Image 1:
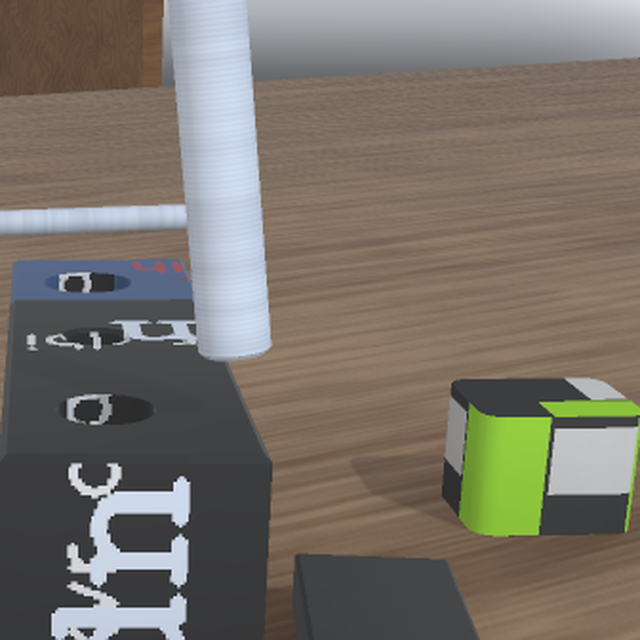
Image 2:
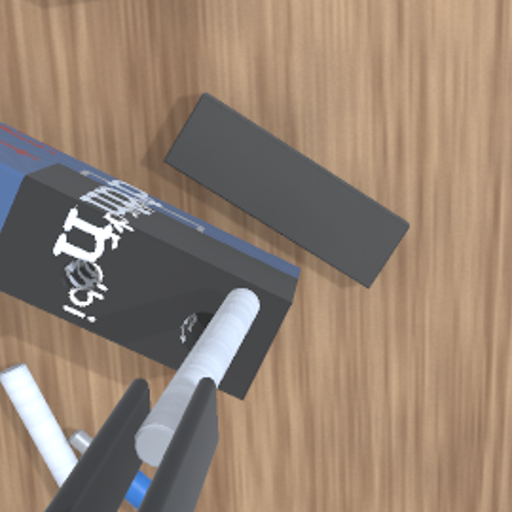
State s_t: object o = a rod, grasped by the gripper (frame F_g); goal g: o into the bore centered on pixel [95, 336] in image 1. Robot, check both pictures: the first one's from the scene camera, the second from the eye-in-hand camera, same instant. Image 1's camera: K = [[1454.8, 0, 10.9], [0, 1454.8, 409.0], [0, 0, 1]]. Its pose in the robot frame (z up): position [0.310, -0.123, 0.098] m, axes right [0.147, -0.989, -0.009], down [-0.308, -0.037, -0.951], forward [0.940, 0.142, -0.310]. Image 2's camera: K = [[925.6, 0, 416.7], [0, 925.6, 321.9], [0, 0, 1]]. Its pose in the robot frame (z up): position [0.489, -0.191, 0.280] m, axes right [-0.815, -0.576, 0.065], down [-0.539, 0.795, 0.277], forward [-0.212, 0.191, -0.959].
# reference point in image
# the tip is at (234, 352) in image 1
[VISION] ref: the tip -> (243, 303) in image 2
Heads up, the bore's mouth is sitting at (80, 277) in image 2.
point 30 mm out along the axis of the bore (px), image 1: (97, 128)
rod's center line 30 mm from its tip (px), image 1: (214, 94)
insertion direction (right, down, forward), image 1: [0.01, 0.95, 0.31]
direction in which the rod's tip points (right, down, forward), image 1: [0.12, 0.96, 0.27]
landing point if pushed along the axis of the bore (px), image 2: (246, 294)
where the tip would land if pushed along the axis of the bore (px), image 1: (232, 422)

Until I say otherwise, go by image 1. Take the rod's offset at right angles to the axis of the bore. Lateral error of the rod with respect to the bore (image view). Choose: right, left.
Right

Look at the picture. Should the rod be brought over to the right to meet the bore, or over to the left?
left

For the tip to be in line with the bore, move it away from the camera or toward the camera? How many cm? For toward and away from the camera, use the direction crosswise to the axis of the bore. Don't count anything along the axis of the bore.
away, 3.85 cm

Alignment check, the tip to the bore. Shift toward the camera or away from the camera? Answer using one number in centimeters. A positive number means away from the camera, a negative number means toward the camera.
3.85

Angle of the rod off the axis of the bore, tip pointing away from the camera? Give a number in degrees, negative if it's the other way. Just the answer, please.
-2

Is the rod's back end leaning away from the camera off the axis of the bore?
yes

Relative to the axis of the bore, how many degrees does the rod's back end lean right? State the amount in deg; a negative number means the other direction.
-6

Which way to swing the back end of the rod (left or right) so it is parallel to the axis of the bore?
right
